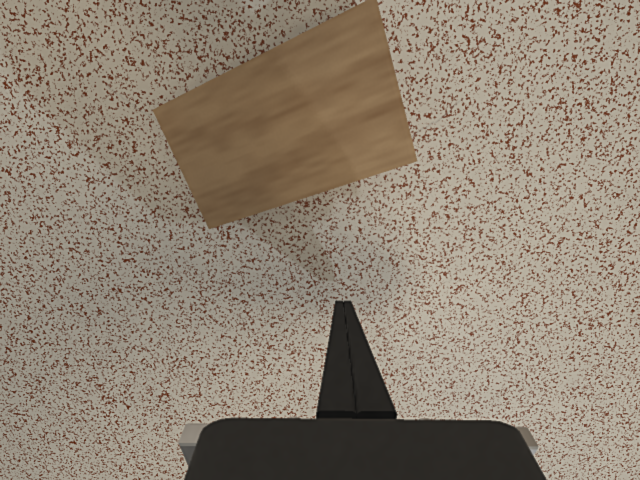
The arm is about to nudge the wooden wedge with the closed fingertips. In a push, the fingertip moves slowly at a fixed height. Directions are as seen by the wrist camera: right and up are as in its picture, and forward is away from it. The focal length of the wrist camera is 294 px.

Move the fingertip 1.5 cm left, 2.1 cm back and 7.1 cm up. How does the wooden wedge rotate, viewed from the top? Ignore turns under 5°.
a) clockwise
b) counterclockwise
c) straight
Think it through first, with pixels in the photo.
The push goes from [342, 305] to [310, 141].
In the photo, it goes mostly up.
The center of mass is at [306, 124].
The push's line passes through the center of mass.
Pushing up, through the center of mass, slides it with almost no turn.
Answer: c

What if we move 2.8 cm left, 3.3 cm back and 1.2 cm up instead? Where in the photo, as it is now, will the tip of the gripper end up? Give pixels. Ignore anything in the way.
[273, 292]
